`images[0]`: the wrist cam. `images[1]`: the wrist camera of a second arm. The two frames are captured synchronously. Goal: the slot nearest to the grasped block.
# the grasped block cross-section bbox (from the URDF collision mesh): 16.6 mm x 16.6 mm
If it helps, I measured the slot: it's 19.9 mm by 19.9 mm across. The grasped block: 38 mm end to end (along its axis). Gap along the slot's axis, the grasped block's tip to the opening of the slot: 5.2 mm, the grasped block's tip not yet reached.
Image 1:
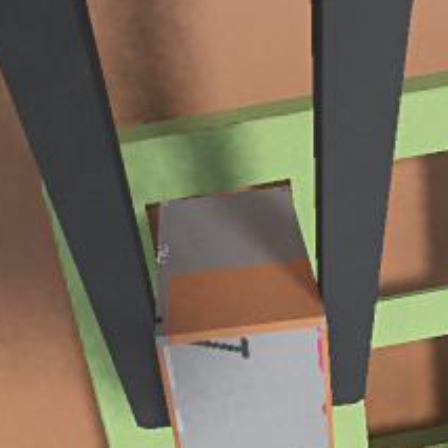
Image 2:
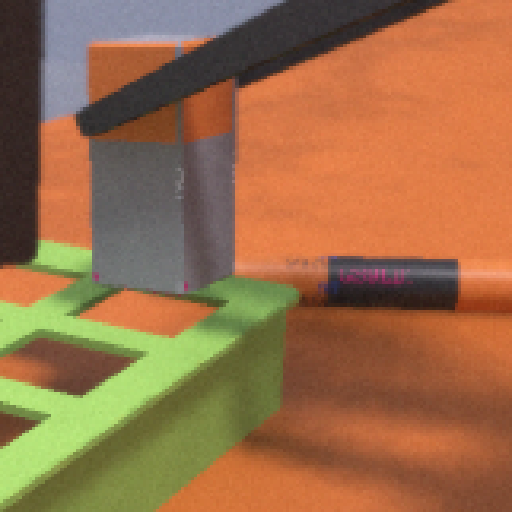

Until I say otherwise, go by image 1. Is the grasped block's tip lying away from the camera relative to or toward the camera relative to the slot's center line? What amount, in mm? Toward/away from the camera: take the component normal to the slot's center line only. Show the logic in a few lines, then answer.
Image 1: tip at [231, 252], slot at [229, 262]
Image 2: tip at [164, 281], slot at [147, 308]
Let g be the gap along the axis, d the offset away from image 1's camera, and s the offset to the right in image 1
s ≈ 0.6 mm
In image 1 it looks -1.1 mm out along the axis: 0.33 g + 0.94 d - 0.01 s = -1.1
In image 2 it looks 4.4 mm out along the axis: 0.94 g + 0.12 d - 0.32 s = 4.4
Solving: g = 5.3 mm, d = -3.0 mm
Answer: 3.0 mm toward
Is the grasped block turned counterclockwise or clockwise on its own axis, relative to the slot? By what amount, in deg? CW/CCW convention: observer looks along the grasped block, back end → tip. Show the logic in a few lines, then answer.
Across its tip, its midline runs from [174, 259] to [287, 245]
Matched to the slot, that would run from [174, 261] to [287, 243]
So it's rolled about 2° clockwise
Answer: 2° clockwise
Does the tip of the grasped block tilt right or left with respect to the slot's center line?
right
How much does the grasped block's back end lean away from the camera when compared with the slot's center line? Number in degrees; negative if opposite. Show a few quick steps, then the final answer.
If it were straight, the grasped block would be seen about 19° from end-on
It's seen about 23° from end-on
Its back end leans 23 - 19 = 4° away from the camera, so its tip points toward the camera
Answer: 4
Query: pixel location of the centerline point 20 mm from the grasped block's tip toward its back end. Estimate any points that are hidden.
[239, 320]
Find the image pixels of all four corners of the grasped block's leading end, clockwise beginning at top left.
[165, 204], [283, 189], [292, 297], [183, 311]
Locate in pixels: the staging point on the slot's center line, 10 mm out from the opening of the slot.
[237, 286]
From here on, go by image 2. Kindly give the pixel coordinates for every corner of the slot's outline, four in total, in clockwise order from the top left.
[63, 314], [125, 281], [230, 301], [172, 338]
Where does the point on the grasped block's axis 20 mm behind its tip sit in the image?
[163, 157]
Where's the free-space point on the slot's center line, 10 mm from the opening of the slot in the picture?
[148, 249]
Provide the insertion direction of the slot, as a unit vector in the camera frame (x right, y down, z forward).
[0.03, 0.93, 0.38]
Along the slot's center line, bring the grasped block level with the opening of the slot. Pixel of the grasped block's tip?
[163, 311]
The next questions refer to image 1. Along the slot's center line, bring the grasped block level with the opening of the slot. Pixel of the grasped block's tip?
[227, 241]
